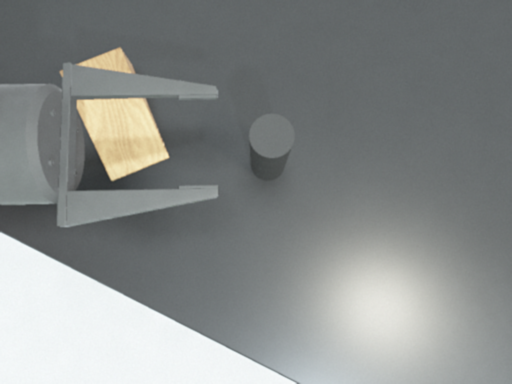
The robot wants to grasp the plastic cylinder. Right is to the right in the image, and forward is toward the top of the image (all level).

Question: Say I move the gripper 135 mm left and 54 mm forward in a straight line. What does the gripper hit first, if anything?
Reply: Nothing
